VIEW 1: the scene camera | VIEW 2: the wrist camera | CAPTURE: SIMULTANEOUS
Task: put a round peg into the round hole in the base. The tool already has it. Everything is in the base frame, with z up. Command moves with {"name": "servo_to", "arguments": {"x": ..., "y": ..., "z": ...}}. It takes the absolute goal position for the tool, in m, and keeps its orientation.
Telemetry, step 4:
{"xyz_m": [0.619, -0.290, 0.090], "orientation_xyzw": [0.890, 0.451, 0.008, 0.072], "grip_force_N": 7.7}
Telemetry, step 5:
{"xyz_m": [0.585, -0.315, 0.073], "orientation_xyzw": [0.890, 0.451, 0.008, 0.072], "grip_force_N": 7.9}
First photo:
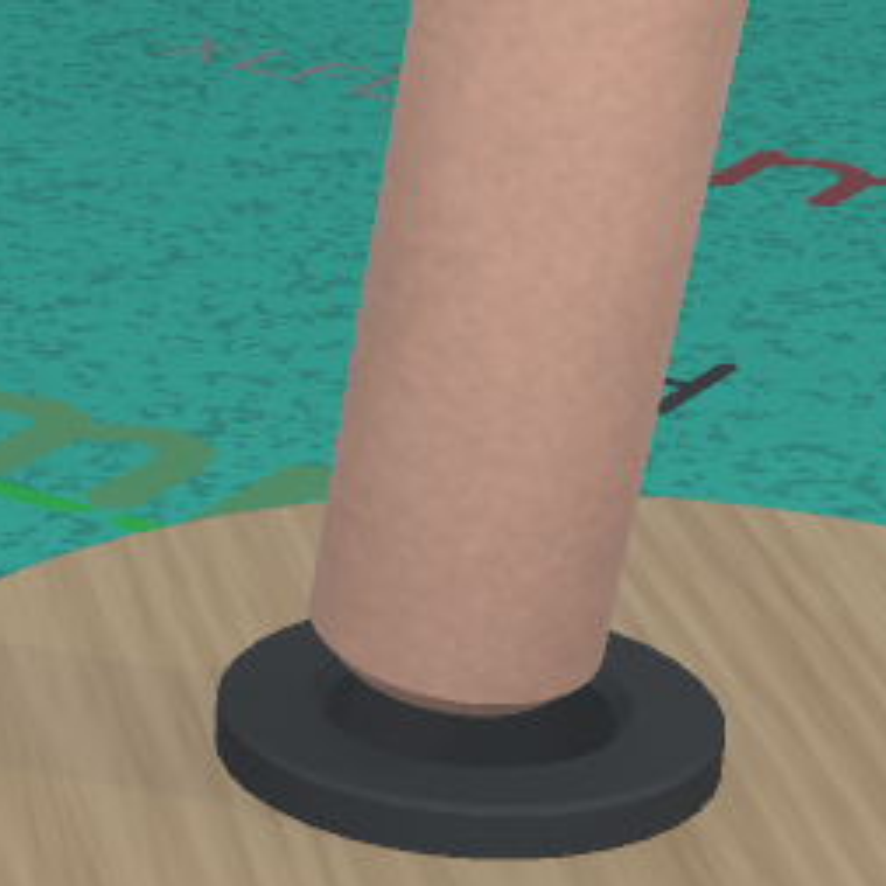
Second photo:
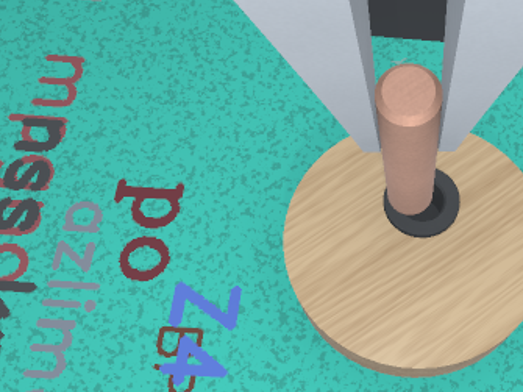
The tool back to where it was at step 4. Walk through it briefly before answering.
Now at [0.585, -0.315, 0.073]
Move by [0.034, 0.025, 0.017]
x: 0.585 + 0.034 = 0.619
y: -0.315 + 0.025 = -0.290
z: 0.073 + 0.017 = 0.090
Answer: {"name": "servo_to", "arguments": {"x": 0.619, "y": -0.290, "z": 0.090}}
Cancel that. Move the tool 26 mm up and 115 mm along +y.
{"name": "servo_to", "arguments": {"x": 0.585, "y": -0.200, "z": 0.099}}
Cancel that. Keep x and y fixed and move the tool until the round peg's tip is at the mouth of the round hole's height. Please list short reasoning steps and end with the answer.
Now at [0.585, -0.315, 0.073]
Move by [0.000, 0.000, -0.004]
x: 0.585 + 0.000 = 0.585
y: -0.315 + 0.000 = -0.315
z: 0.073 - 0.004 = 0.069
Answer: {"name": "servo_to", "arguments": {"x": 0.585, "y": -0.315, "z": 0.069}}
